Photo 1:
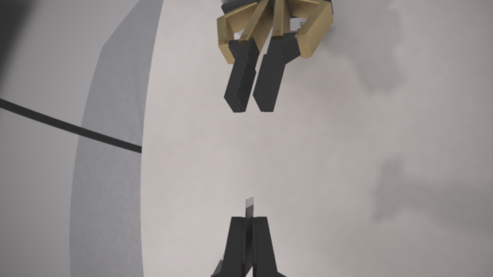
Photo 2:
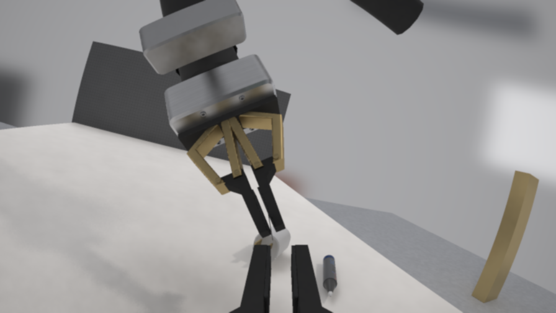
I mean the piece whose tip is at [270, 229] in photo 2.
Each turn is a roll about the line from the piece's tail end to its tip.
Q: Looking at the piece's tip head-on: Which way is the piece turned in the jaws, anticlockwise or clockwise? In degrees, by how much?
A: Clockwise, 13.6°

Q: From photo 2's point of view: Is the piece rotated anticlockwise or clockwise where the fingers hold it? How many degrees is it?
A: Clockwise, 13.6°

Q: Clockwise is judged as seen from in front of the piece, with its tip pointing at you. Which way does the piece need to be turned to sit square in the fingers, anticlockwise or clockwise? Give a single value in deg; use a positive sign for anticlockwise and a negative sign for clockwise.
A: 13.6
